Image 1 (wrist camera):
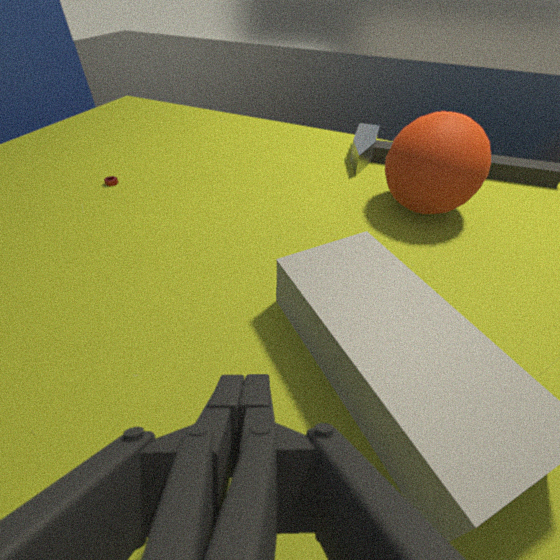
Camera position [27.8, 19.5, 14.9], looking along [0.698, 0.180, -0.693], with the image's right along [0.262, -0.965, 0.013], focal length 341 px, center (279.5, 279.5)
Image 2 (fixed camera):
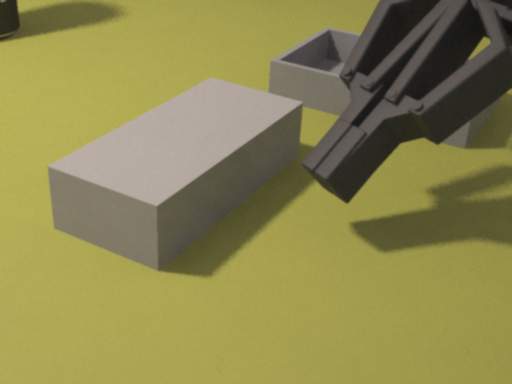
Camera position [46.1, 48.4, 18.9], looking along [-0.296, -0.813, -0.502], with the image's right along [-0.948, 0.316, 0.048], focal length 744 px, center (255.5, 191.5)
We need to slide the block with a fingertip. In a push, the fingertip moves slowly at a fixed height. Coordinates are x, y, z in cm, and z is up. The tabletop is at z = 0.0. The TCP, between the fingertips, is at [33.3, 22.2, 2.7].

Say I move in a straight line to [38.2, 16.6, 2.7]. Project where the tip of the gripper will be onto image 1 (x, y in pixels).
[400, 335]

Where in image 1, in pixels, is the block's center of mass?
[393, 349]

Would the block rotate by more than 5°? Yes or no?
No

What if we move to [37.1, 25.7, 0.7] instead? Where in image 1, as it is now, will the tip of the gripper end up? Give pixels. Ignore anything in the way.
[206, 336]

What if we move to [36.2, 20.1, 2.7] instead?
[313, 352]

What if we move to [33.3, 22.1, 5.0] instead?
[243, 371]

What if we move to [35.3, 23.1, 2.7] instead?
[239, 354]
